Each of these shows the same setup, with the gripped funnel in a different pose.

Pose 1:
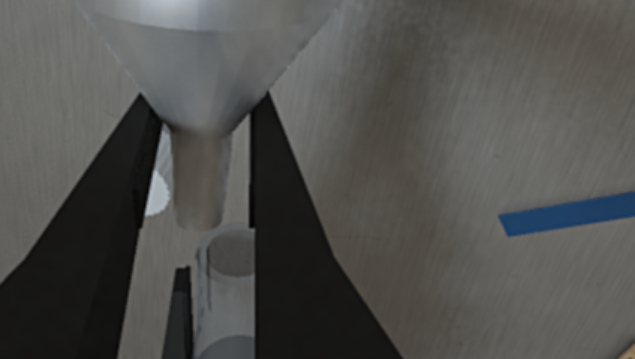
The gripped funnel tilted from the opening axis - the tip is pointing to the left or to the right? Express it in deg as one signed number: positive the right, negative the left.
-3
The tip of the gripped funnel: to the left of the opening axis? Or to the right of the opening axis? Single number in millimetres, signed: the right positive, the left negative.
-9.2

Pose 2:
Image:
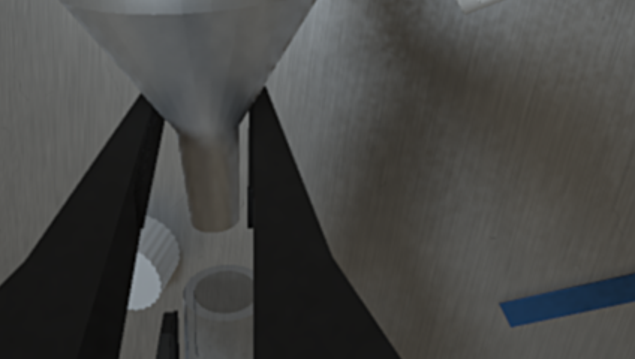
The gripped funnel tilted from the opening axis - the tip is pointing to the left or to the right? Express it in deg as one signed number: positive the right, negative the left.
4
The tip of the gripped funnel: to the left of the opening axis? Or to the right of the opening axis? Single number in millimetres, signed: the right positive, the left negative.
-2.4

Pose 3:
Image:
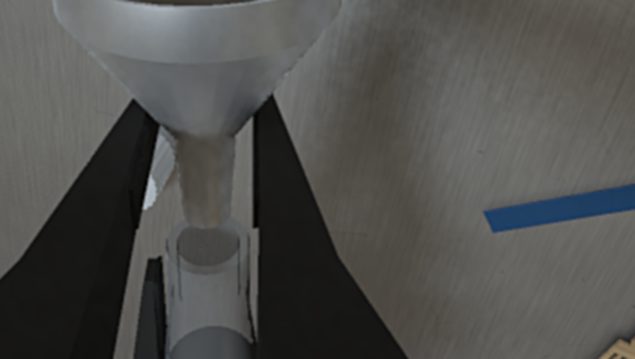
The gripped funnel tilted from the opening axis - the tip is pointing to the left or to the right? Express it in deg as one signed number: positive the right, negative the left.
0
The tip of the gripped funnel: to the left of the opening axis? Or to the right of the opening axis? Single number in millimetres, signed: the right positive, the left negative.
0.0

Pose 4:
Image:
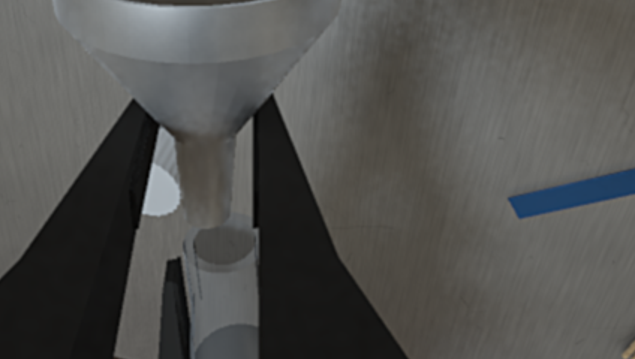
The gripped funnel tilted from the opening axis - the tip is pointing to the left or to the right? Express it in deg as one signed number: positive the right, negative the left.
-4
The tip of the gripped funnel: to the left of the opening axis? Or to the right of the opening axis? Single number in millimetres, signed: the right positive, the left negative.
-3.4

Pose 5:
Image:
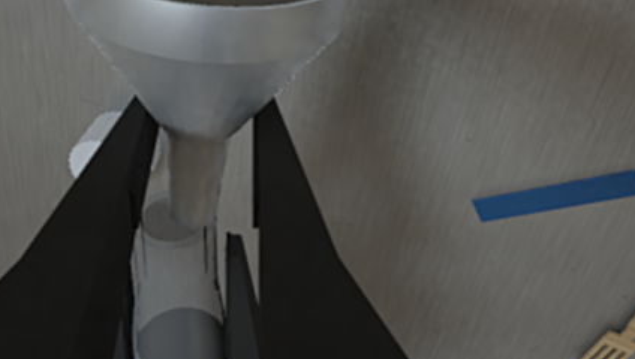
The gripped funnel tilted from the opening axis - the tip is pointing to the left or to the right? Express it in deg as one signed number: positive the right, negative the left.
-5
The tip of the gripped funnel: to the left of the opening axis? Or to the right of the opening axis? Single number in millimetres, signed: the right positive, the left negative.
4.6

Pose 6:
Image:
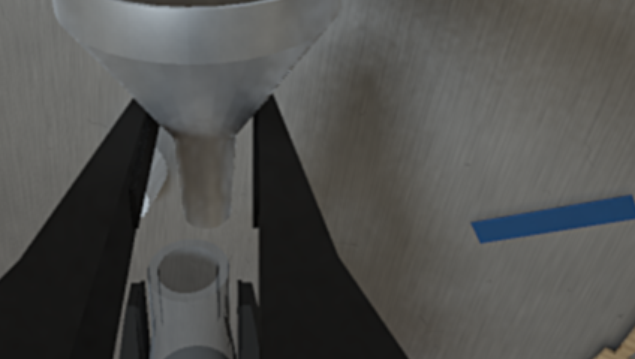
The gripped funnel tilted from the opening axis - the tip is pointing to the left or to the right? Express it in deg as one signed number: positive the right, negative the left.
0
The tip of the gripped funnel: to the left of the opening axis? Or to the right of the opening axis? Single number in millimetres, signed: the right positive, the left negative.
5.1

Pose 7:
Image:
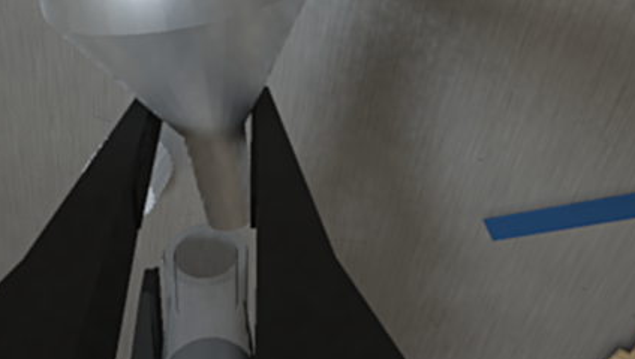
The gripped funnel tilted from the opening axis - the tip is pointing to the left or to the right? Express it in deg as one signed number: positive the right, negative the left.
9
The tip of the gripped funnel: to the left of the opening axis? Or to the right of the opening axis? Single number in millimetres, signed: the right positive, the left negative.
6.1

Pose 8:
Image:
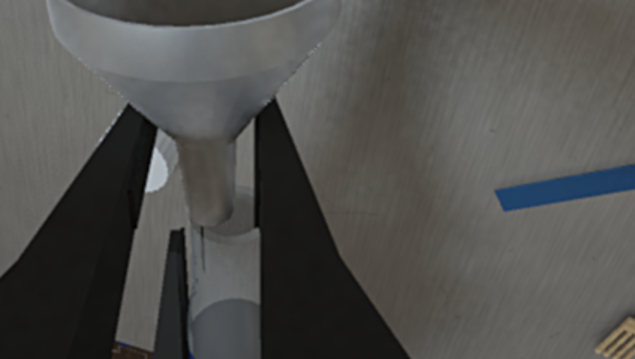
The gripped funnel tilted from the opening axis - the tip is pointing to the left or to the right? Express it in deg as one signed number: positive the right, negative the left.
1
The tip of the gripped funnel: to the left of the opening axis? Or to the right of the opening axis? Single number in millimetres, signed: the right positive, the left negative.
-5.0
